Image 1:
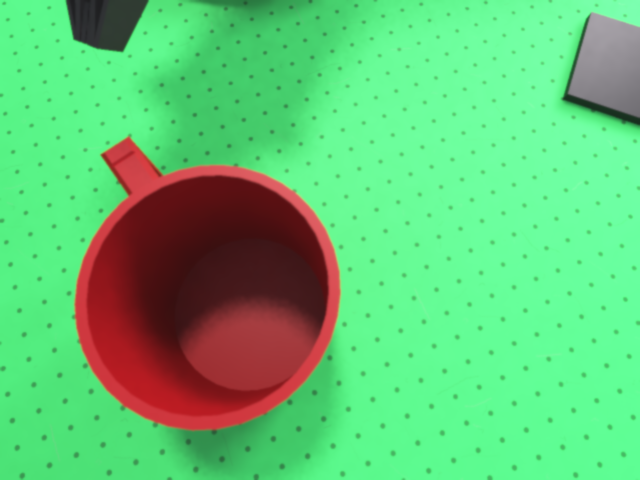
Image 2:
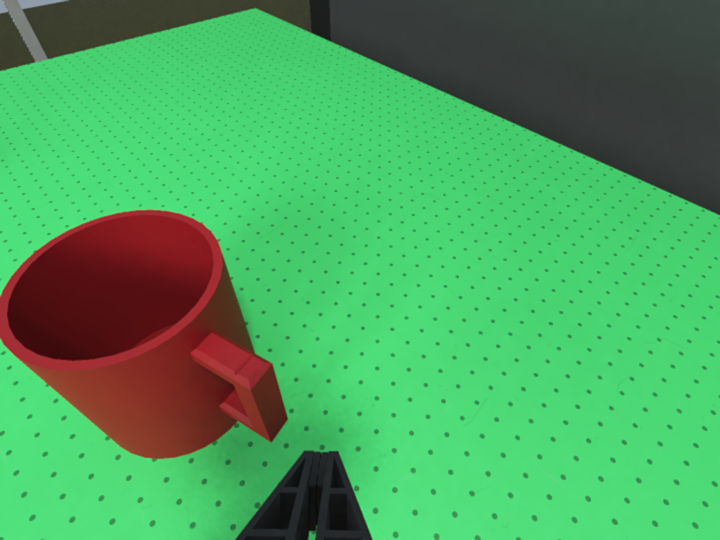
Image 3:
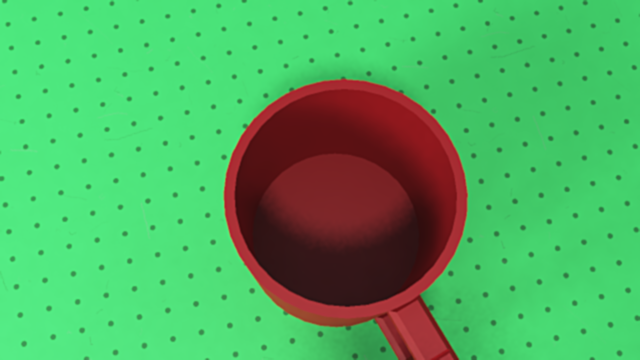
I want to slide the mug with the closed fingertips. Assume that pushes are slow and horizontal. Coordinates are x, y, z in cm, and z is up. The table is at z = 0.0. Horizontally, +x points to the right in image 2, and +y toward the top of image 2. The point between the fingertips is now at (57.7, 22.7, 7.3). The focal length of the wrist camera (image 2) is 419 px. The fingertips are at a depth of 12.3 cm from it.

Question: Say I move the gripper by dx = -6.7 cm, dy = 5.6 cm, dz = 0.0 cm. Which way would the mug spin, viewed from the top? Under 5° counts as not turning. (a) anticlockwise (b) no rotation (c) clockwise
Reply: b

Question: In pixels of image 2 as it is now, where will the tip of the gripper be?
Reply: (154, 315)

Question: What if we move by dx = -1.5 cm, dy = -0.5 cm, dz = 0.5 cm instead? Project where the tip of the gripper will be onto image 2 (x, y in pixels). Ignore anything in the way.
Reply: (264, 486)

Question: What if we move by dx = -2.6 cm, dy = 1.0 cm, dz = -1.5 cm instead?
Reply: (247, 454)

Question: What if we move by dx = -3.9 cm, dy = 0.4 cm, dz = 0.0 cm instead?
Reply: (190, 458)

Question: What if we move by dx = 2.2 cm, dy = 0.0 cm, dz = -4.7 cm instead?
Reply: (386, 511)
